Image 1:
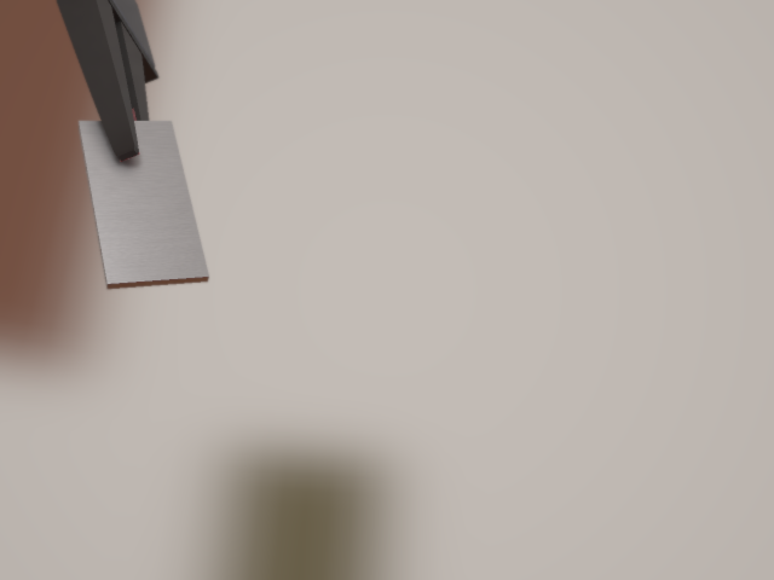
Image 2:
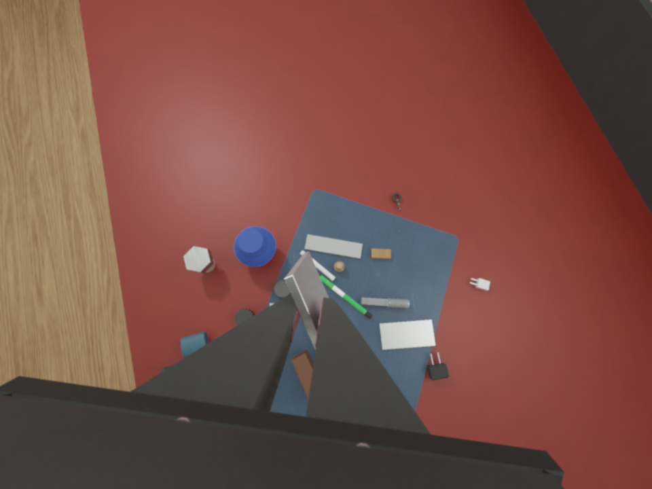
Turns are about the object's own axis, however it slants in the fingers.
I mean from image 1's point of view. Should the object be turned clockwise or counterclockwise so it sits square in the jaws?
counterclockwise

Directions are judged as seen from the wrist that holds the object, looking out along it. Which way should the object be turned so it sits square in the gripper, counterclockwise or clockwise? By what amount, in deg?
30.0° clockwise

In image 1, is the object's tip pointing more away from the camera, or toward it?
toward
